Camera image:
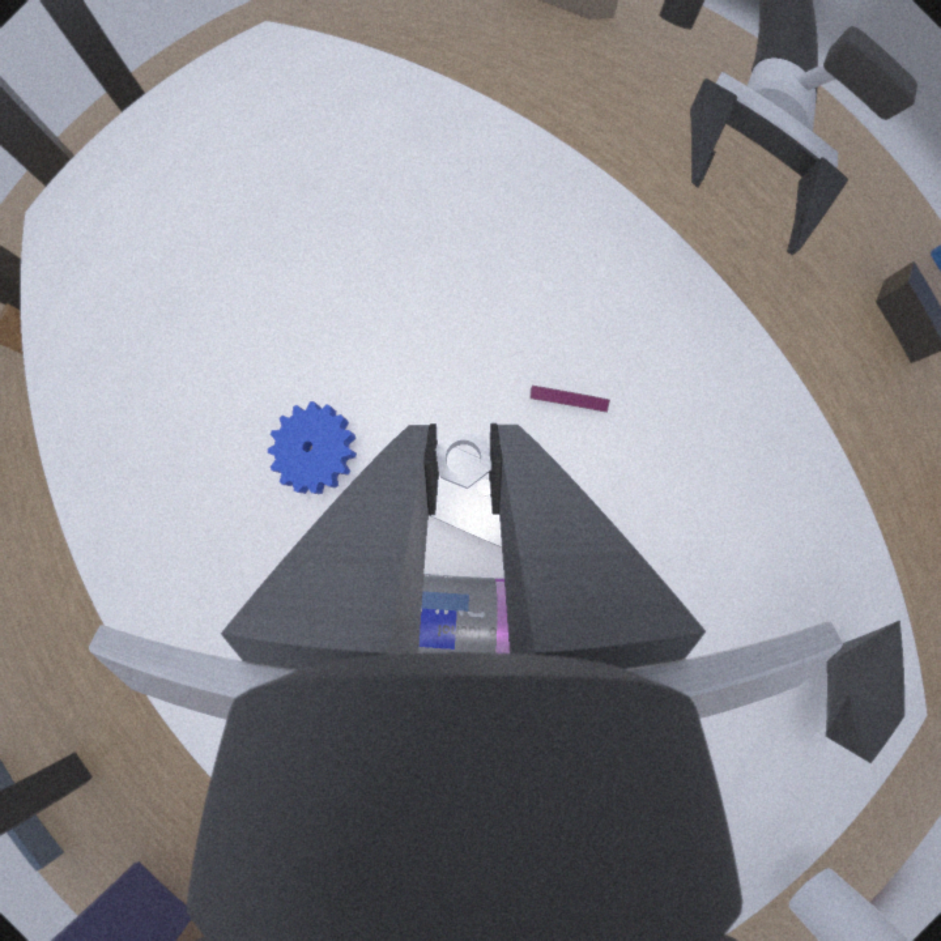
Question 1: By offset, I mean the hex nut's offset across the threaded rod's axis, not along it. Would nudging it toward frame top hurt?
Yes
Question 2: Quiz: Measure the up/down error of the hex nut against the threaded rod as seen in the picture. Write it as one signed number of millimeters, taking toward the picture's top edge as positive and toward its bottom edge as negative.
+1 mm
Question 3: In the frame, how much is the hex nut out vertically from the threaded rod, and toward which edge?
1 mm, toward the top edge
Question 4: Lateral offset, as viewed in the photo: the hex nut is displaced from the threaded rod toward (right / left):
Left
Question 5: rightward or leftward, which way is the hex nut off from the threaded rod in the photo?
leftward
